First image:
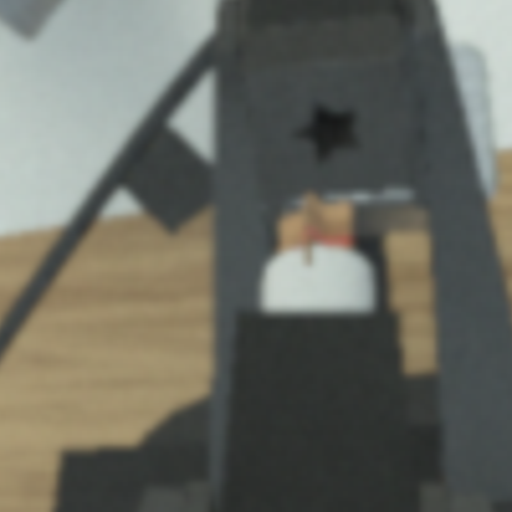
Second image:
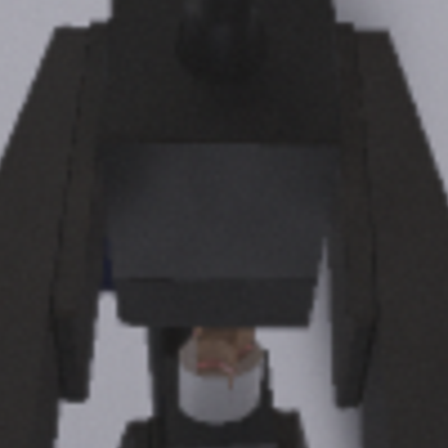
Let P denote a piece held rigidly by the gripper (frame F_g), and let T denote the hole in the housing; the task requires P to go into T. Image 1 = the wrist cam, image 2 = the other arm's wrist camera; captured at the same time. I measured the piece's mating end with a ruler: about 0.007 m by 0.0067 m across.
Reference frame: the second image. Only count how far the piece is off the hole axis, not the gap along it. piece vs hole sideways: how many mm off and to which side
1.0 mm, right

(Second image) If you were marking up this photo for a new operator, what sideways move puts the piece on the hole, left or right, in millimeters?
Left, 1.0 mm

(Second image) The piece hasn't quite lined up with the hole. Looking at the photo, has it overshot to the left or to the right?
It has overshot to the right.

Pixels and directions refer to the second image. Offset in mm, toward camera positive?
-1.9 mm

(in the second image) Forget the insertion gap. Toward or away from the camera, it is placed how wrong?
Too far away from the camera
